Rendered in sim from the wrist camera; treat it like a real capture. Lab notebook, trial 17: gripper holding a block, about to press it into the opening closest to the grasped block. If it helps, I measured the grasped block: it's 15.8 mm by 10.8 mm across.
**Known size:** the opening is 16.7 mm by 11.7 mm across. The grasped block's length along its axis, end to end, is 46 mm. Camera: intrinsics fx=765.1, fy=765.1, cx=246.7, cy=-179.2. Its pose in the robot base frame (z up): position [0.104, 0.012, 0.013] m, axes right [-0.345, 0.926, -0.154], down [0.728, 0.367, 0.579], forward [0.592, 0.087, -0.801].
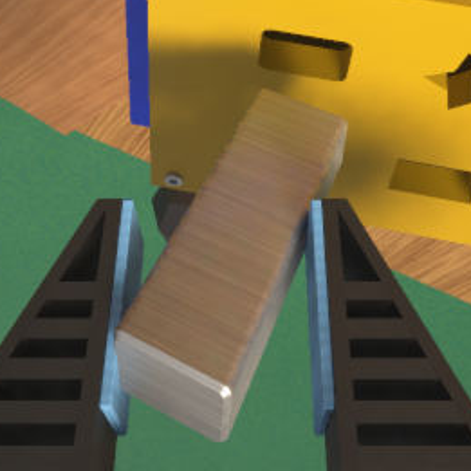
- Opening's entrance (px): [304, 56]
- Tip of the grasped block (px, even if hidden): [301, 124]
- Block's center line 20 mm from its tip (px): [254, 217]
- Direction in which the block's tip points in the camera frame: [0.40, -0.35, 0.85]
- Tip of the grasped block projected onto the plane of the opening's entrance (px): [308, 55]
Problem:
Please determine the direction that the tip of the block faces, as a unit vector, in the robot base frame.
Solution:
[0.11, 0.32, -0.94]
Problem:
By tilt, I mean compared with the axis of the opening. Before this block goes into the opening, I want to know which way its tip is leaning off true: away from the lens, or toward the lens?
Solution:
Away from the lens
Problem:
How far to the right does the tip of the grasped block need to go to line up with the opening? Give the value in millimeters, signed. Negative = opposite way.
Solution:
-1
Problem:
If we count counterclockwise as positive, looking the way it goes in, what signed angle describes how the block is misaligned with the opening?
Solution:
3°
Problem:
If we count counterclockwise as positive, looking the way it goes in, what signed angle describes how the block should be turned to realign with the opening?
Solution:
-3°
